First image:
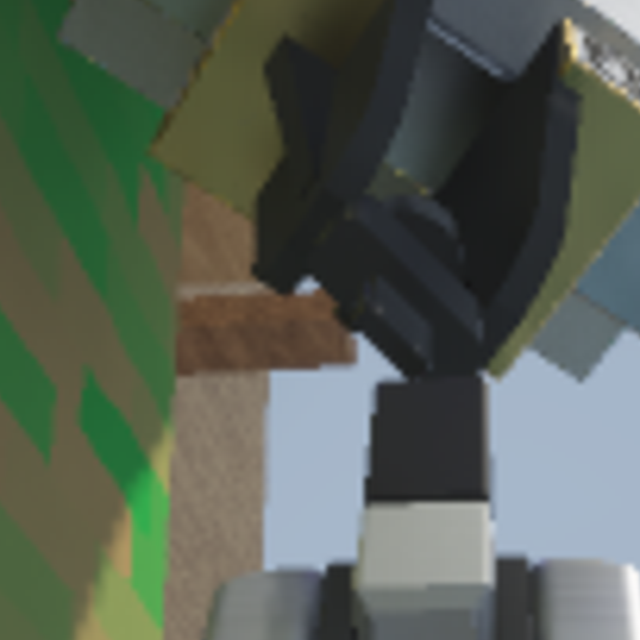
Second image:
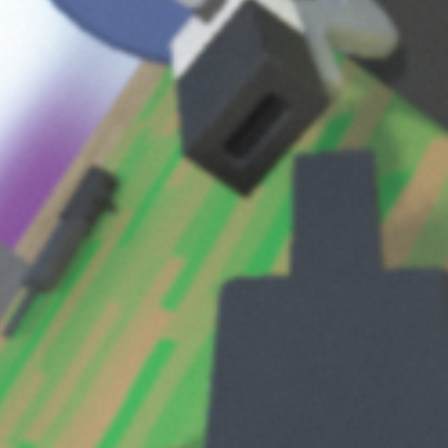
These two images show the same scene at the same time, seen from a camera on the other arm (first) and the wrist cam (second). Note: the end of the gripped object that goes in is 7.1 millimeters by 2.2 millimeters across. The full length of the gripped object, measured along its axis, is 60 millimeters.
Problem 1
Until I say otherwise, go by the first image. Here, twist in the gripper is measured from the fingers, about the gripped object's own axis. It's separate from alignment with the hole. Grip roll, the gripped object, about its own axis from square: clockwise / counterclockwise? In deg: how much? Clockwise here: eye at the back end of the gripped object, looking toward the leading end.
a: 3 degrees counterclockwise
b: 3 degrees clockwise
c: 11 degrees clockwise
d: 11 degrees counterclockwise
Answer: d
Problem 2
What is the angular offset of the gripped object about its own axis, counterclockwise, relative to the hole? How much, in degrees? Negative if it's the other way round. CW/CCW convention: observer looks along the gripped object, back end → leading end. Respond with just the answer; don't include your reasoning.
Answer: -42
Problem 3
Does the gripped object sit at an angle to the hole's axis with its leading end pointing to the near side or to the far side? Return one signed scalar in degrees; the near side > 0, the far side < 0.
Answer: 14
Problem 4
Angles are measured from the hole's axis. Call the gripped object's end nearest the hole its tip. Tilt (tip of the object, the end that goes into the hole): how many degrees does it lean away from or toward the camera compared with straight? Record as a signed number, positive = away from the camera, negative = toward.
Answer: -14°
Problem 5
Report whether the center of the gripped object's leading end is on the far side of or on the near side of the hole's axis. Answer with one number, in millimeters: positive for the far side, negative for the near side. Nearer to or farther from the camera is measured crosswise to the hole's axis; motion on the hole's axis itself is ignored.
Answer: -4.5
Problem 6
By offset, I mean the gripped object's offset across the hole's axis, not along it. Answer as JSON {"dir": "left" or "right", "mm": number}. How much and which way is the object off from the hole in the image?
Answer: {"dir": "left", "mm": 4.0}
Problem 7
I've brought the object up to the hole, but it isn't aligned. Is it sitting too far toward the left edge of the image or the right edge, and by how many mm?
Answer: The left edge, 4.0 mm
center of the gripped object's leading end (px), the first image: (390, 344)
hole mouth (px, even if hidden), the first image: (435, 457)
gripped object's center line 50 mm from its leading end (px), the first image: (405, 261)
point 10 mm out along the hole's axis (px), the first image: (437, 399)
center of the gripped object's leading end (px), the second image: (334, 159)
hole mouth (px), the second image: (256, 129)
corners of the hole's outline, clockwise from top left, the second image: (270, 94), (290, 108), (241, 164), (221, 150)
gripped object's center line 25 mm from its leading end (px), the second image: (340, 389)
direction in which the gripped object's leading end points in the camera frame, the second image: [0.13, -0.45, 0.88]
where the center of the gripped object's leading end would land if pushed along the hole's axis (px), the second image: (317, 112)
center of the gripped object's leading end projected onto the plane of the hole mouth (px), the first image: (385, 399)
